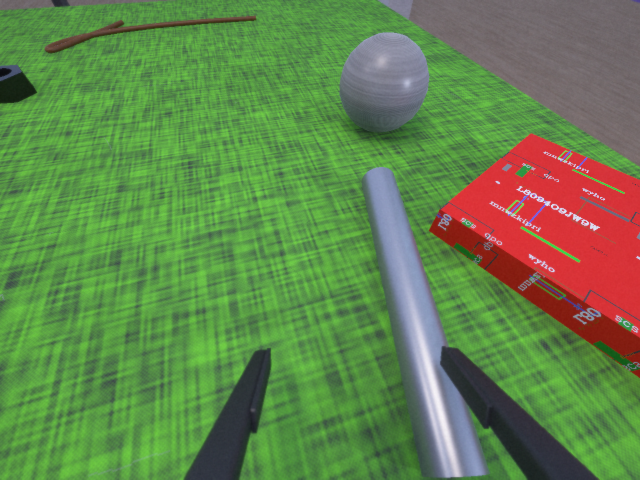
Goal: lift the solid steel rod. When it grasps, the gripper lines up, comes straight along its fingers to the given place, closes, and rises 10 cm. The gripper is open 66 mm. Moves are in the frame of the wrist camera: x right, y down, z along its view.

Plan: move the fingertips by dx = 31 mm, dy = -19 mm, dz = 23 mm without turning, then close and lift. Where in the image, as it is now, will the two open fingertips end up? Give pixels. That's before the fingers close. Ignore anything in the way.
(345, 296) and (484, 295)

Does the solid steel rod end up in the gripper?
No.

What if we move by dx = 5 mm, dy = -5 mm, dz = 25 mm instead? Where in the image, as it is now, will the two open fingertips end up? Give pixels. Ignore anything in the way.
(291, 325) and (428, 323)

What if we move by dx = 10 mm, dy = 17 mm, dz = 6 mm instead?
(298, 392) and (458, 390)

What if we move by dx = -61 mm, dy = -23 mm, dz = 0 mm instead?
(114, 296) and (286, 294)

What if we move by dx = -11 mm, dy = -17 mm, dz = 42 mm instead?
(264, 292) and (387, 291)

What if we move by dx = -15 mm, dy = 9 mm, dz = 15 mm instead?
(242, 364) and (392, 362)

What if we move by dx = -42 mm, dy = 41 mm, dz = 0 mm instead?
(163, 462) and (334, 458)
